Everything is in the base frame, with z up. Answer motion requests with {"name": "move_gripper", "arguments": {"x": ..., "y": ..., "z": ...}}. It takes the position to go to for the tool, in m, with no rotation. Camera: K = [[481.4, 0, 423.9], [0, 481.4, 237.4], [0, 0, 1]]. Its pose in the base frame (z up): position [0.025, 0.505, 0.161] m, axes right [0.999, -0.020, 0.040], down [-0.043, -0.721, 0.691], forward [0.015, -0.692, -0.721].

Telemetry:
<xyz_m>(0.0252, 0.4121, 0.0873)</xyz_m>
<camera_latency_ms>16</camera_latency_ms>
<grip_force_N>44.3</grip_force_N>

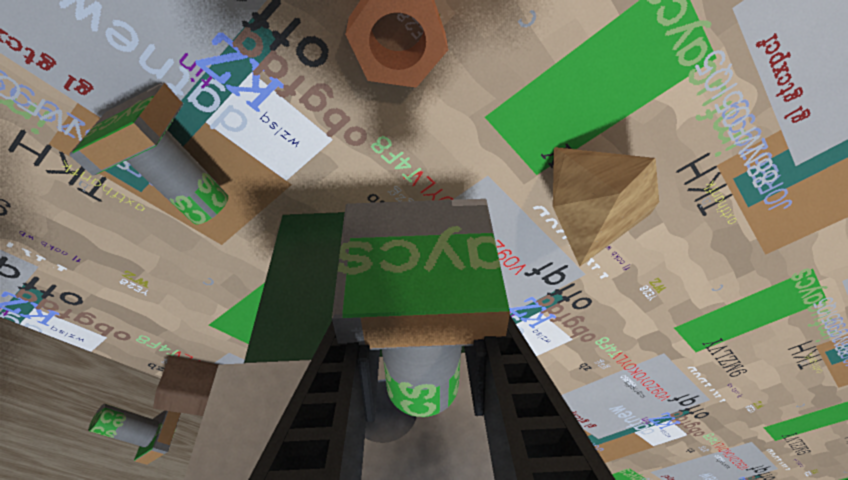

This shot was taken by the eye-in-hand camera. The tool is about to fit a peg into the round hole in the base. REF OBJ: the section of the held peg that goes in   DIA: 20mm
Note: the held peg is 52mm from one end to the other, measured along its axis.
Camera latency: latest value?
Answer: 16 ms

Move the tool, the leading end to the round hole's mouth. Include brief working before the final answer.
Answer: Now at (0.0252, 0.4121, 0.0873)
Move by (-0.0120, -0.0181, -0.0017)
x: 0.0252 - 0.0120 = 0.0132
y: 0.4121 - 0.0181 = 0.3940
z: 0.0873 - 0.0017 = 0.0856
Answer: {"name": "move_gripper", "arguments": {"x": 0.0132, "y": 0.3940, "z": 0.0856}}

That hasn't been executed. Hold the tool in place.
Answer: {"name": "move_gripper", "arguments": {"x": 0.0252, "y": 0.4121, "z": 0.0873}}
